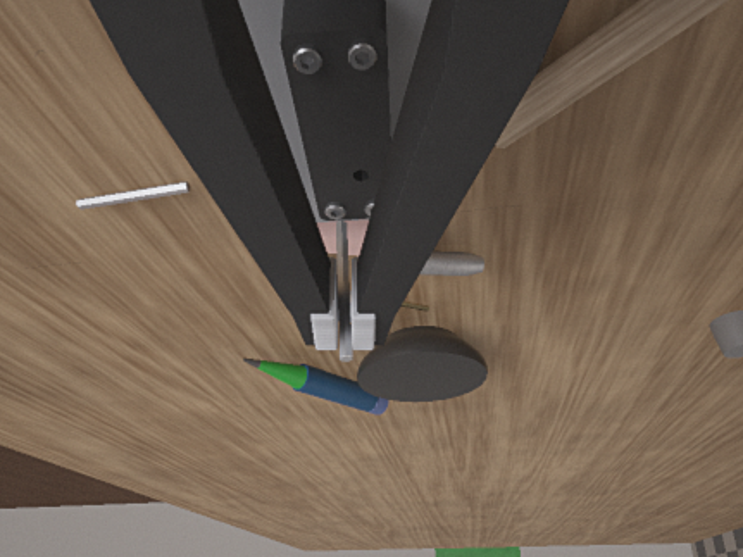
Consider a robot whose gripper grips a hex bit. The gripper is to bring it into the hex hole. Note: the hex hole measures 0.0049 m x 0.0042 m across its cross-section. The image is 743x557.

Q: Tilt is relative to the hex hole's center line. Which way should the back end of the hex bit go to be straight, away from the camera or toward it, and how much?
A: Away from the camera, 2 degrees.
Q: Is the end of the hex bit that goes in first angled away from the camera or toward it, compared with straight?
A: away
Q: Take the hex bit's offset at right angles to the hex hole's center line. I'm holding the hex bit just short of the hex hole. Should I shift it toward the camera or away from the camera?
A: I should shift it toward the camera.
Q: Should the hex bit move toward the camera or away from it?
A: toward
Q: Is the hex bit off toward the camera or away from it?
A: away
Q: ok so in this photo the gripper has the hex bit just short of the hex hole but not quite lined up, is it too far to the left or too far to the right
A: too far to the left
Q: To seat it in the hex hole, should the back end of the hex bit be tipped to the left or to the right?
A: left
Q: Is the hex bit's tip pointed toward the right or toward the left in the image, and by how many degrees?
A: Toward the left, 2°
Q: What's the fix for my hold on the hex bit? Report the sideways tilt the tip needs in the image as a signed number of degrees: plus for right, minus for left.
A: 2°
